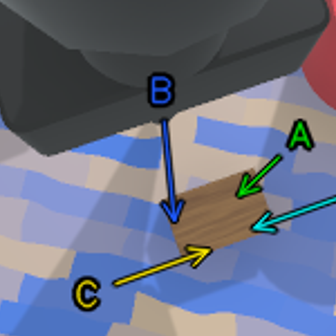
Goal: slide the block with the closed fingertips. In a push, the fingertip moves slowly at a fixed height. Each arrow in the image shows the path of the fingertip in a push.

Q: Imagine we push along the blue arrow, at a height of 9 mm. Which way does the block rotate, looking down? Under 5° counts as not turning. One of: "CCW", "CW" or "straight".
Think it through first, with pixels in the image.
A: The push goes from (164, 121) to (174, 220).
In the image, it goes mostly down.
The center of mass is at (217, 215).
The push's line passes left of the center of mass.
Pushing down, left of the center of mass, turns it counterclockwise.
Answer: CCW
